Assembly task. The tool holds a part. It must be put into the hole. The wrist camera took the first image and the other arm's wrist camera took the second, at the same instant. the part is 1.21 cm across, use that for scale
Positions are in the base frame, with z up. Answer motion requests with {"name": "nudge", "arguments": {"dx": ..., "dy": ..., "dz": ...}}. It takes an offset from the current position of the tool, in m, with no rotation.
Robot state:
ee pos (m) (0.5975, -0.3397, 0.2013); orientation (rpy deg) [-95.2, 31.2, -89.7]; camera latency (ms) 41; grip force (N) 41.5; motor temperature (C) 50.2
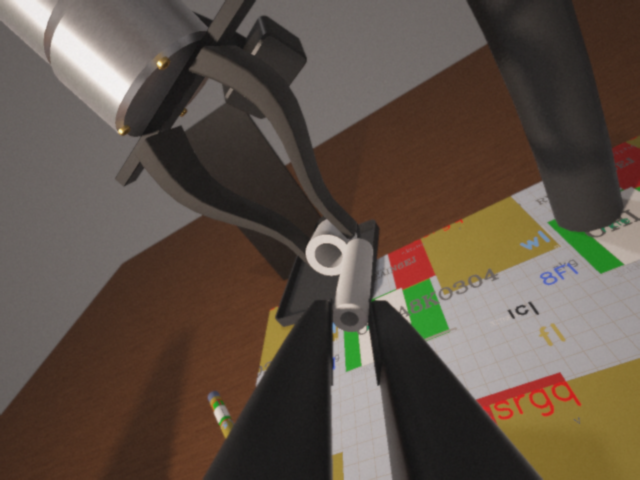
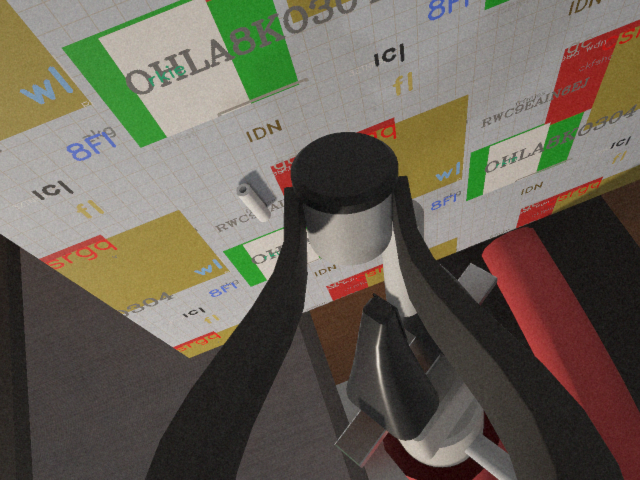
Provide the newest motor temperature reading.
50.2 C
